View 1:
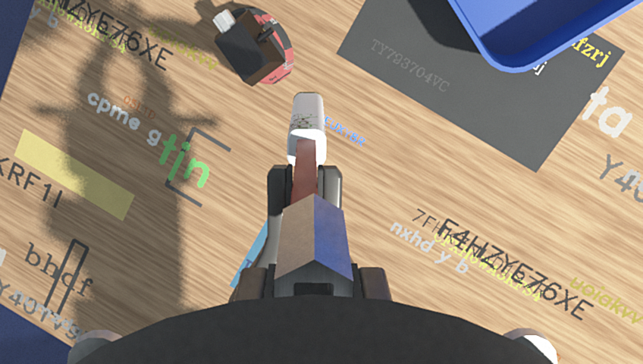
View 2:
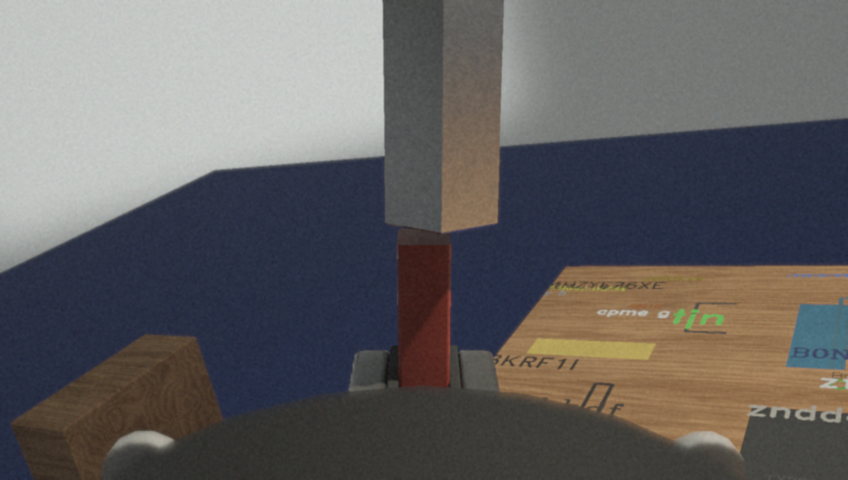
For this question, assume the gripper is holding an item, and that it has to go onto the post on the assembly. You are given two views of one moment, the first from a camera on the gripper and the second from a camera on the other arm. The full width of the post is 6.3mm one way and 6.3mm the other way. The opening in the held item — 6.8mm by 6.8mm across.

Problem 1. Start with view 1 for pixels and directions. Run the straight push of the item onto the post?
No. Move the item 2 mm to the left and 1 mm away from the viewer. Then guide it straight on.
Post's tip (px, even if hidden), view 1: (303, 225)
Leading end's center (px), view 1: (312, 225)
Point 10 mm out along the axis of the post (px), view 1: (302, 242)
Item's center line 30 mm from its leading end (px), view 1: (313, 287)
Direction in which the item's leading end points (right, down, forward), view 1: [-0.01, -0.30, 0.96]
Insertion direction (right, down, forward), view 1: [-0.01, -0.29, 0.96]
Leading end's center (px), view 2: (441, 215)
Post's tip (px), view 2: (424, 236)
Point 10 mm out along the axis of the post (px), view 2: (424, 155)
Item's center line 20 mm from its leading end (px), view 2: (442, 47)
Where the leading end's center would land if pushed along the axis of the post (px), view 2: (440, 234)
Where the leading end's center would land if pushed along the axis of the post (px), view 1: (312, 221)

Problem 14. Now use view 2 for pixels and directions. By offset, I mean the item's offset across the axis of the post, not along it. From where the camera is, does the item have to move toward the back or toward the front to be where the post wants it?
front

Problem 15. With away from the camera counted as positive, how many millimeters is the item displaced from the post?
1 mm
